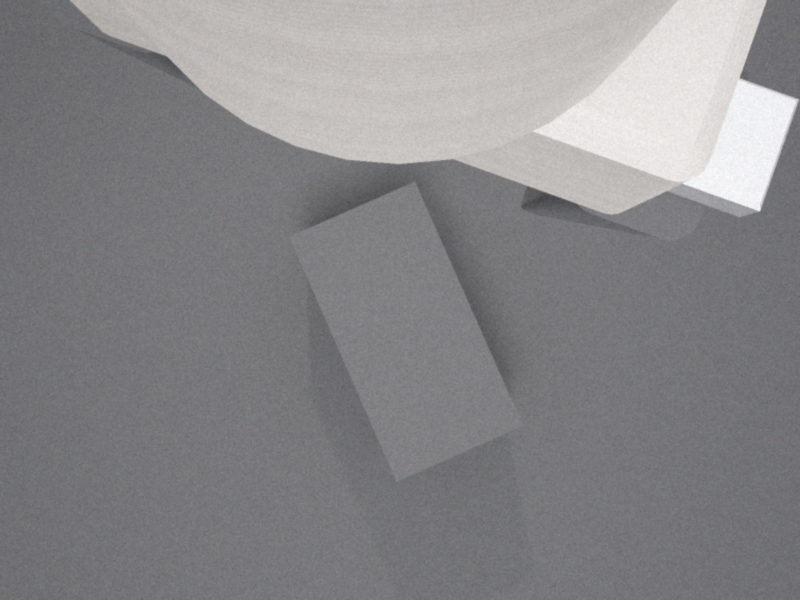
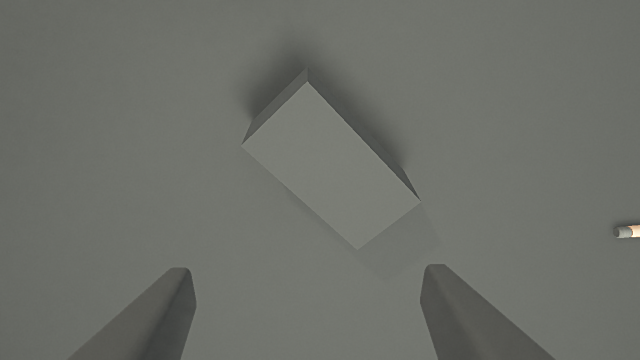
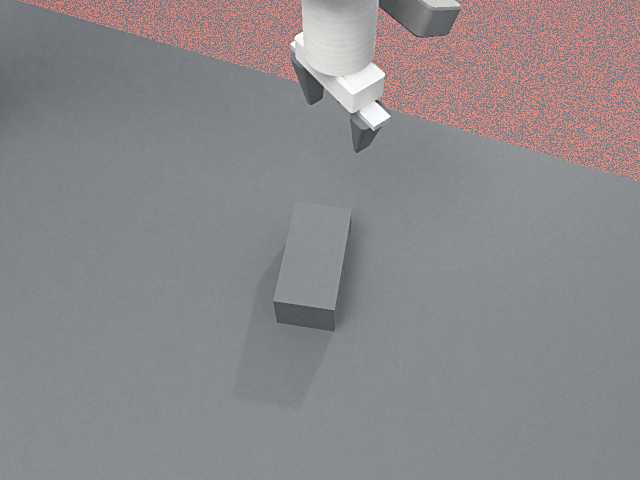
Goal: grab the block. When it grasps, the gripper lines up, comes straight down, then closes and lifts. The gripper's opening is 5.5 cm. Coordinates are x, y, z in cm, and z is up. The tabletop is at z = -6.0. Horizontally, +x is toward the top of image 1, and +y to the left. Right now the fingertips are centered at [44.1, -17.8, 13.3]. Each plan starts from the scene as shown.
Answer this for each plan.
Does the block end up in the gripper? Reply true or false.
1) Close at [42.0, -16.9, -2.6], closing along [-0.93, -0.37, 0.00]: false
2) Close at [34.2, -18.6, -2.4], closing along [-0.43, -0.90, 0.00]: false
